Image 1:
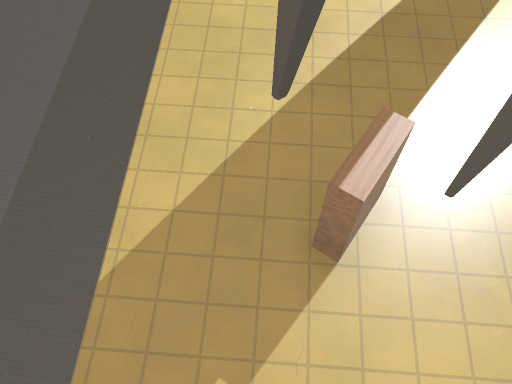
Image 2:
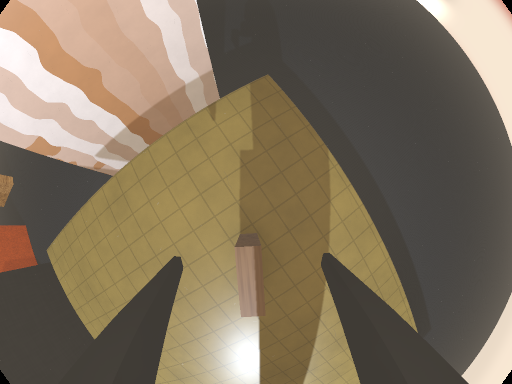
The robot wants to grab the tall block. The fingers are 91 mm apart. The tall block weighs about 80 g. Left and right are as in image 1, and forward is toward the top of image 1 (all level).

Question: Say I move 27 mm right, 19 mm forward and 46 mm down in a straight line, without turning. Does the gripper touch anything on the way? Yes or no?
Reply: No
